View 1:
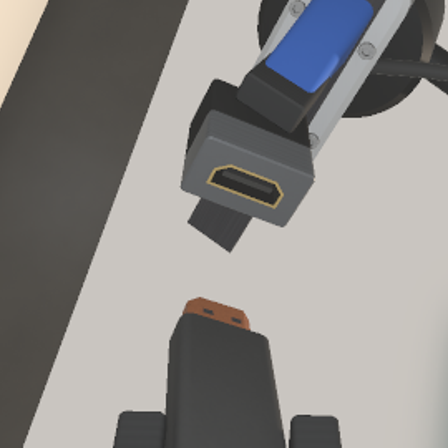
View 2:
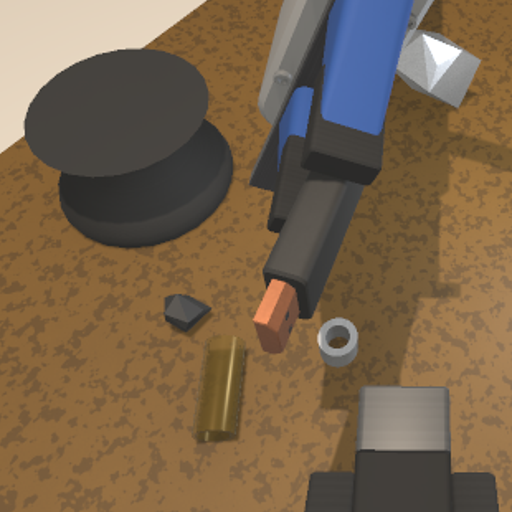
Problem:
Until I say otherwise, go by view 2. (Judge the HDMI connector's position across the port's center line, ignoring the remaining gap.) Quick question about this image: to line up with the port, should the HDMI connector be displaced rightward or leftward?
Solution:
It should be displaced rightward.

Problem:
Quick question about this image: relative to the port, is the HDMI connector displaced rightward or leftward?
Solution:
It's displaced leftward.

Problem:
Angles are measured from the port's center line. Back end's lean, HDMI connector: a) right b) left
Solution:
a

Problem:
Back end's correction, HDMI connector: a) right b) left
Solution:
b

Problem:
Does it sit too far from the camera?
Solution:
No.

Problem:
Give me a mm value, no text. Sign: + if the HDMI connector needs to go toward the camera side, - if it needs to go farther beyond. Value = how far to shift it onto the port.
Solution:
-2.4

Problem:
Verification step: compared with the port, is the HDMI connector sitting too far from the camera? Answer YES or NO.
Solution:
NO
